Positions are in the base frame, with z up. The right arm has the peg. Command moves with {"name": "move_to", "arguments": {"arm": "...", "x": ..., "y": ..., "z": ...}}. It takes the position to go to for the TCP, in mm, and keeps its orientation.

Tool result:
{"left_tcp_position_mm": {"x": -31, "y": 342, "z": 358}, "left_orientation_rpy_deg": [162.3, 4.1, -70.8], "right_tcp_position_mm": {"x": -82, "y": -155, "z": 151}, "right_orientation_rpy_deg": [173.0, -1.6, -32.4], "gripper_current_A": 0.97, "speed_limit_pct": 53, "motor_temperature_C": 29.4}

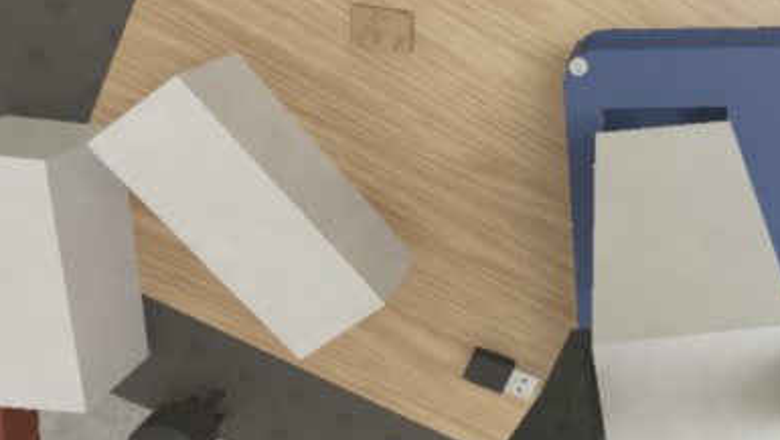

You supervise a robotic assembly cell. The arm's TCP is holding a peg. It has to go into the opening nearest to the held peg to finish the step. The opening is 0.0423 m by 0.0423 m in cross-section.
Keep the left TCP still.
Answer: {"name": "move_to", "arguments": {"arm": "left", "x": -31, "y": 342, "z": 358}}
